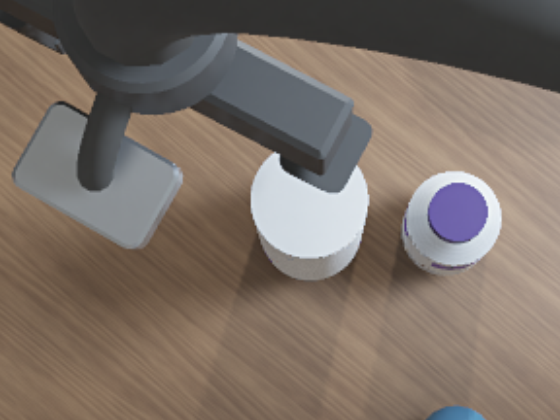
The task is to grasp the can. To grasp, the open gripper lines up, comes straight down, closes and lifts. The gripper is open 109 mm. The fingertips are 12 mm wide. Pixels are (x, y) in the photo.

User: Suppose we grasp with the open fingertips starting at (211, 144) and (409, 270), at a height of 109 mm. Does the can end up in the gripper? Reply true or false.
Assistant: true
